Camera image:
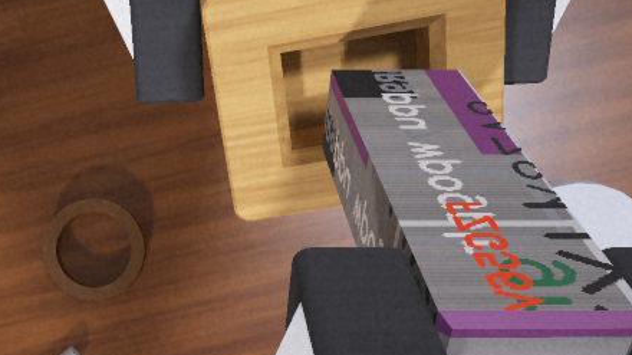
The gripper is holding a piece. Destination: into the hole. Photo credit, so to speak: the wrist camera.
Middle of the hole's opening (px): (360, 94)
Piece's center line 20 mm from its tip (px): (430, 187)
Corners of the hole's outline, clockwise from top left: (281, 56), (432, 29), (435, 130), (293, 154)
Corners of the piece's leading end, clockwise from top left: (337, 74), (447, 74), (434, 137), (329, 137)
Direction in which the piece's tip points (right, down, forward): [-0.01, -0.58, 0.82]

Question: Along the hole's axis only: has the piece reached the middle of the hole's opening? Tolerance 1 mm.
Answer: Yes
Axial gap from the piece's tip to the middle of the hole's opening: 0.5 mm
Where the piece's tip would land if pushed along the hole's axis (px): (386, 105)

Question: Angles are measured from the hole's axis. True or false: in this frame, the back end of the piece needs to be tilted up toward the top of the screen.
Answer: True

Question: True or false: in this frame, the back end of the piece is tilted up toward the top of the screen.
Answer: False

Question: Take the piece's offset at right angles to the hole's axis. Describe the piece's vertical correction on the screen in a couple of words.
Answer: Move it up

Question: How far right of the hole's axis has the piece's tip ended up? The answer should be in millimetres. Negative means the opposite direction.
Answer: 3.3

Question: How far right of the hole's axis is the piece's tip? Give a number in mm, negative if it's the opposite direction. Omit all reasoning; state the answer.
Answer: 3.3

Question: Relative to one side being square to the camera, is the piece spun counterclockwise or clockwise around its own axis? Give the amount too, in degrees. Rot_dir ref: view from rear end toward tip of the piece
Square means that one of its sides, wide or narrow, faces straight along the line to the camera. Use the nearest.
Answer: 34° clockwise

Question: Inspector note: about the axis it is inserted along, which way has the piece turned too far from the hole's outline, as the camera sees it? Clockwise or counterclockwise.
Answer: clockwise
